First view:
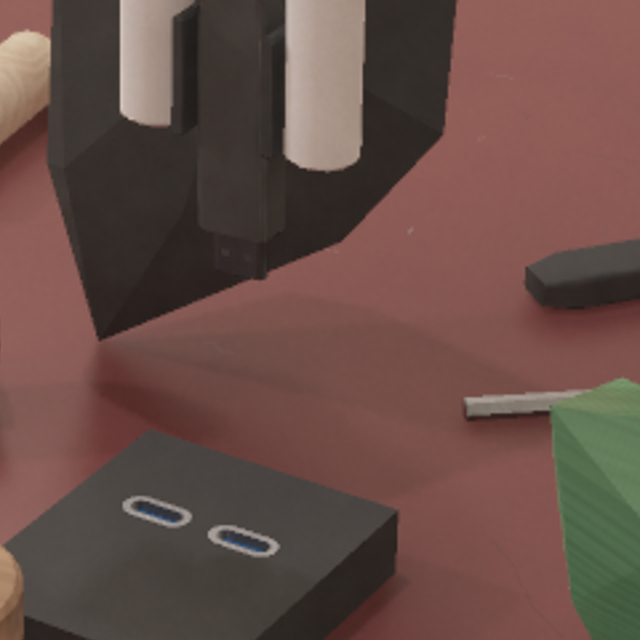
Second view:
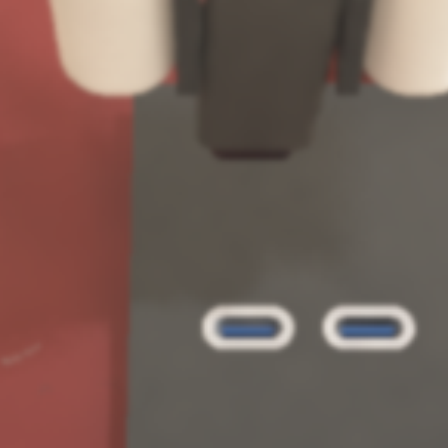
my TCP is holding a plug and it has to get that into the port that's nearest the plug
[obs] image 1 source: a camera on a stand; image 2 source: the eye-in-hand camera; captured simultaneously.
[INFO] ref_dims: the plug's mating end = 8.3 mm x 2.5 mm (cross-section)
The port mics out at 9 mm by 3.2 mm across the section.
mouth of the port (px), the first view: [243, 541]
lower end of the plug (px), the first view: [241, 273]
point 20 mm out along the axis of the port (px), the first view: [245, 426]
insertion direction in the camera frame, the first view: [0.05, 0.86, 0.50]
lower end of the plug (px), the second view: [251, 150]
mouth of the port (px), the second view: [248, 327]
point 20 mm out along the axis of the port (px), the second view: [250, 269]
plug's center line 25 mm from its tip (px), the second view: [266, 35]
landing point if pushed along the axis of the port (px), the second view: [244, 309]
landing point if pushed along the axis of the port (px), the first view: [236, 549]
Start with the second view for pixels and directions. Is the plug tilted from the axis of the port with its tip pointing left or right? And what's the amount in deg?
left, 2°
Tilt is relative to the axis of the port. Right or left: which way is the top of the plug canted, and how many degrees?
Right, 2 degrees
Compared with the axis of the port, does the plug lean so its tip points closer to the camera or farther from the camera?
farther
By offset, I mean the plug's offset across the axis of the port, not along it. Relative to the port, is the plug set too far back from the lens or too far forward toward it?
Too far back from the lens, 2.5 mm.
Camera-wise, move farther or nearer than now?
Nearer
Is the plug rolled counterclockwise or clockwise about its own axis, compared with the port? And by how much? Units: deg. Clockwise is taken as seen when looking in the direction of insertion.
0°
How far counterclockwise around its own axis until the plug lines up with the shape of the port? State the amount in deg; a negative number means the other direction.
0
